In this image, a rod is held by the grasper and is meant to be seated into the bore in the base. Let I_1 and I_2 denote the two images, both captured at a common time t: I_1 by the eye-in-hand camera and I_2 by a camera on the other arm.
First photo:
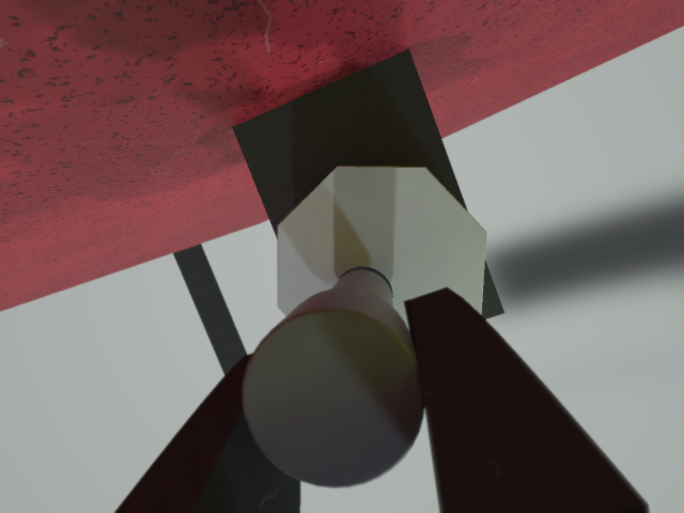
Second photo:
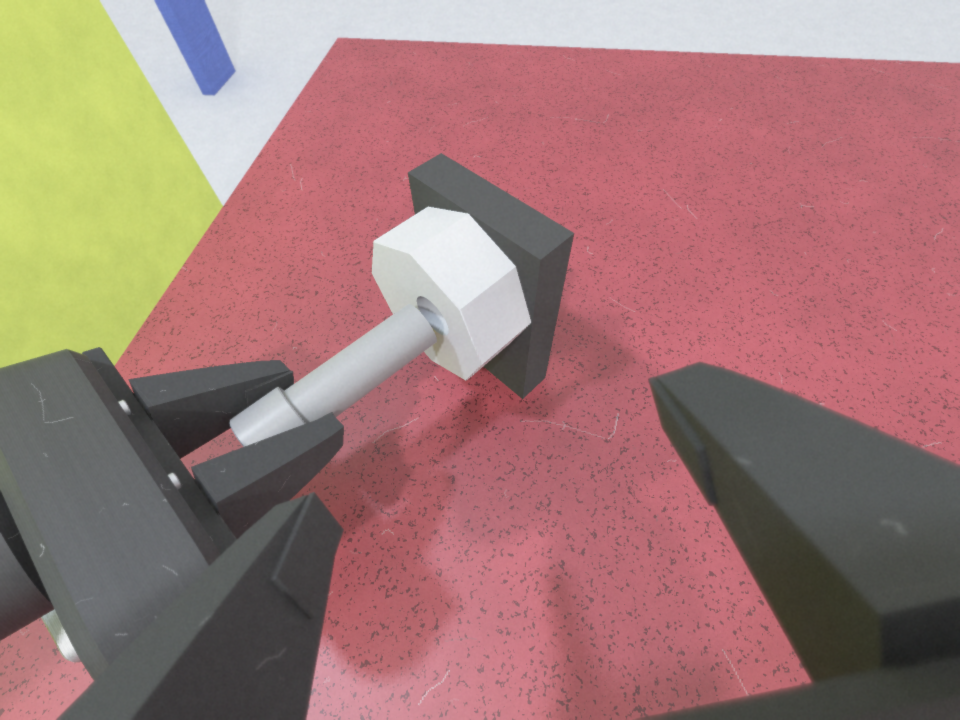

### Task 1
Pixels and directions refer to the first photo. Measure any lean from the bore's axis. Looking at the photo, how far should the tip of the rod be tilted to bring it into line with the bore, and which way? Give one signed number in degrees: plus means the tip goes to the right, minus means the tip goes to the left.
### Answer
2°
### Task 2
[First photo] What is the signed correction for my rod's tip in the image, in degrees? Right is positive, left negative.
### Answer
2°
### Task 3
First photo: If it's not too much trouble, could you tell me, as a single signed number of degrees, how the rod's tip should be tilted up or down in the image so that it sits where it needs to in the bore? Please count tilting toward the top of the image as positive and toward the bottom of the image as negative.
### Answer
+5°
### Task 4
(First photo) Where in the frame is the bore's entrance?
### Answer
(362, 296)
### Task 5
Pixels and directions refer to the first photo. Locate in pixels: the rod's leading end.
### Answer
(361, 300)
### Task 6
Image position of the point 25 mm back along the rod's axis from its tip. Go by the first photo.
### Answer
(357, 315)
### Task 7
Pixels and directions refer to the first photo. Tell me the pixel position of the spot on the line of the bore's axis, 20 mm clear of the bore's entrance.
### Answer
(357, 311)
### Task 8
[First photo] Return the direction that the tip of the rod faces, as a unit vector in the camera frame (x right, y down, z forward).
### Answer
[0.08, -0.05, 1.00]
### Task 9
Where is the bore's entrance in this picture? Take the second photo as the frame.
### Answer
(432, 316)
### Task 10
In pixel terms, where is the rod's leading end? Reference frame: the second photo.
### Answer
(421, 323)
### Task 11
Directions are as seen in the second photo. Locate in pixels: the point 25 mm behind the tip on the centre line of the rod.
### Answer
(375, 357)
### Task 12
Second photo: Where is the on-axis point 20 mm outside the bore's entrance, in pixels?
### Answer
(397, 342)
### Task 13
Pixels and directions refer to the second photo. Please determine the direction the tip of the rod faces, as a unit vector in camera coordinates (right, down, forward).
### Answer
[0.75, -0.59, 0.29]
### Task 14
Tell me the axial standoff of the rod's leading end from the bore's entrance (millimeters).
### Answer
6
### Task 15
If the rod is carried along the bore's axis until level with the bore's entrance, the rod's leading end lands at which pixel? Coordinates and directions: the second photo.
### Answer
(432, 315)
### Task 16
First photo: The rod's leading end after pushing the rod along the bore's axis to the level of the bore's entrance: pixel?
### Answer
(363, 296)
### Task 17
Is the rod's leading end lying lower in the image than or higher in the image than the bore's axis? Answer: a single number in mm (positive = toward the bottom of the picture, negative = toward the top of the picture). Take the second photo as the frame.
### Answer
0
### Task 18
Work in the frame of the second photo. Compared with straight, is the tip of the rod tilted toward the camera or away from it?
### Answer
The tip is tilted 5° toward the camera.
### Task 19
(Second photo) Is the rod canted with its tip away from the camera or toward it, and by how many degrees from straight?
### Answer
Tip toward the camera, 5°
